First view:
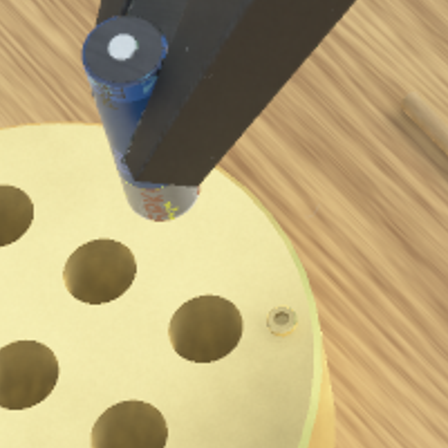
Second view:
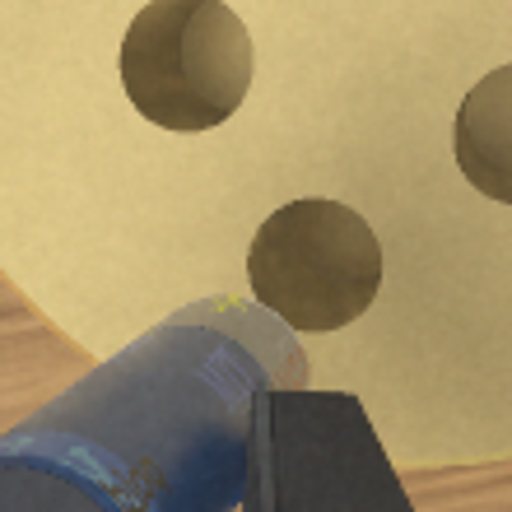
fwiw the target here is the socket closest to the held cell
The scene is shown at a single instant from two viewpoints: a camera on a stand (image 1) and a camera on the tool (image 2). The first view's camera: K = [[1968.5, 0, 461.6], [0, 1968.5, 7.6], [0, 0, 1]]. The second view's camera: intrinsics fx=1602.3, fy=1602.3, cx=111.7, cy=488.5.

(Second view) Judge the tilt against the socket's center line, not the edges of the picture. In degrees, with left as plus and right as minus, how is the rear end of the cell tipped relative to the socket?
+3°
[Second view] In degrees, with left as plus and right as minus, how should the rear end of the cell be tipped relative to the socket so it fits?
-3°
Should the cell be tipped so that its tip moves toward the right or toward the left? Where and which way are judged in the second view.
Its tip should move toward the left.
